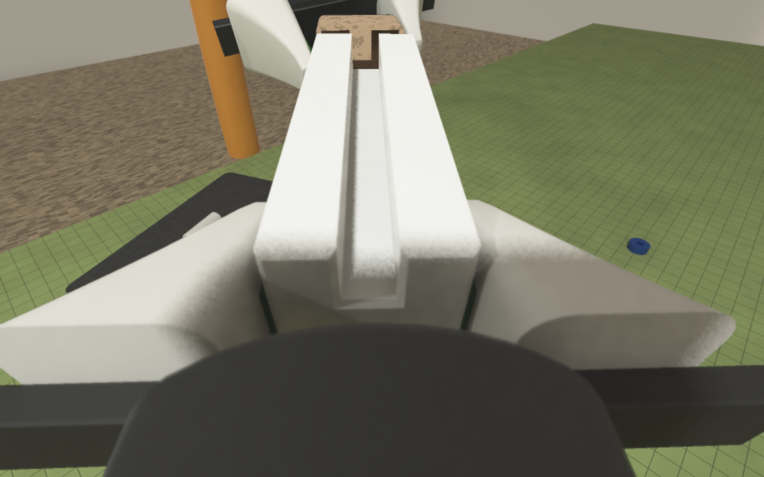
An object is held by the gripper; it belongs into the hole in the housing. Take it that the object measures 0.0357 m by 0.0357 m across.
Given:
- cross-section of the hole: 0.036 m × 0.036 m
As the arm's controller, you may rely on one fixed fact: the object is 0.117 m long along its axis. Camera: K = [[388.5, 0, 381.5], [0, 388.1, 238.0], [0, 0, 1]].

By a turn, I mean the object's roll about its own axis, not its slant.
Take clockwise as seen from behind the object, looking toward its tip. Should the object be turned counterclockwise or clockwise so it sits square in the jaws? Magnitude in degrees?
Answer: 0°
